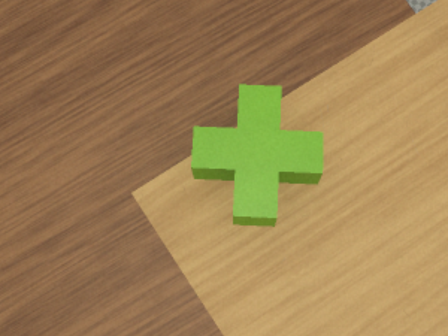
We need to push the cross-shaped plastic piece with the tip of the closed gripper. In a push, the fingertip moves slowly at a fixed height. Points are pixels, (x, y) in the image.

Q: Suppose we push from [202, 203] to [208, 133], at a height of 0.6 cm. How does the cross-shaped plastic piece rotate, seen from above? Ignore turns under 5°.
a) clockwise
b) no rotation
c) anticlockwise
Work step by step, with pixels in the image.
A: In the image, it goes mostly up.
The center of mass is at [257, 156].
The push's line passes left of the center of mass.
Pushing up, left of the center of mass, turns it clockwise.
Answer: a
